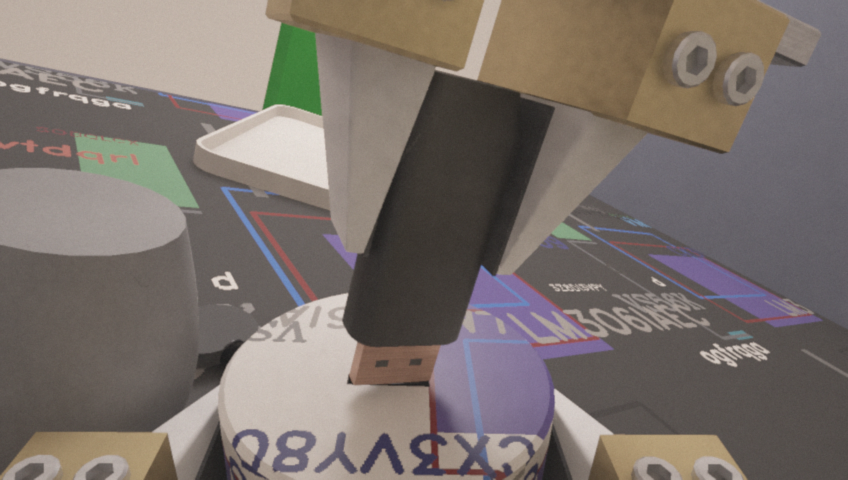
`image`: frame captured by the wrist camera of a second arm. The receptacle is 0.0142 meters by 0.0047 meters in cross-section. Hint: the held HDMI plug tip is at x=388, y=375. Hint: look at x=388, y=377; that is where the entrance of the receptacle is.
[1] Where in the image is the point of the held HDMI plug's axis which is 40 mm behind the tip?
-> x=450, y=148

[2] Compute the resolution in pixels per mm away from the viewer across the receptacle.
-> 3.6

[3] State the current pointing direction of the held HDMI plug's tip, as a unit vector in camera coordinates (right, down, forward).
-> [-0.25, 0.91, 0.33]

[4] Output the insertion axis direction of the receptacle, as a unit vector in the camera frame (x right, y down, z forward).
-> [-0.05, 0.92, 0.39]

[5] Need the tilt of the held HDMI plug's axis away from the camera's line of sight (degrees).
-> 55.7°

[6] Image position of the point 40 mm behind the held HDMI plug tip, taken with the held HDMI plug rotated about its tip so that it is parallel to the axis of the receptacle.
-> x=394, y=143

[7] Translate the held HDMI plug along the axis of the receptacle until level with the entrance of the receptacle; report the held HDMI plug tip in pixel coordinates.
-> x=388, y=383

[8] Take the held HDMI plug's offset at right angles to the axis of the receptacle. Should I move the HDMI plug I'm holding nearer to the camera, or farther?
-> I should move it farther.

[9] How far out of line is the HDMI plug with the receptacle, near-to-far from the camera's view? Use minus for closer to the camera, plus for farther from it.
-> -2 mm

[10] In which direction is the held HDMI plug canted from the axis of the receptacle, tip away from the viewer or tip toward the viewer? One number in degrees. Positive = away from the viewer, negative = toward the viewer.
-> -2.4

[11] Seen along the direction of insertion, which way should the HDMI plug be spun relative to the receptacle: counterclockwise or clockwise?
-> It should be spun clockwise.

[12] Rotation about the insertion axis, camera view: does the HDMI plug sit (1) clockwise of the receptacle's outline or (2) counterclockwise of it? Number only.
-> 2

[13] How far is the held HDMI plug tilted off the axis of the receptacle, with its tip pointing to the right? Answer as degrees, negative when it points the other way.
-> -11.9

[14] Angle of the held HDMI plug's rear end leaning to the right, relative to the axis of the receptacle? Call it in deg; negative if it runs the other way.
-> 11.9

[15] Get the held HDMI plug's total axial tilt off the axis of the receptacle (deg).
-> 12.1°
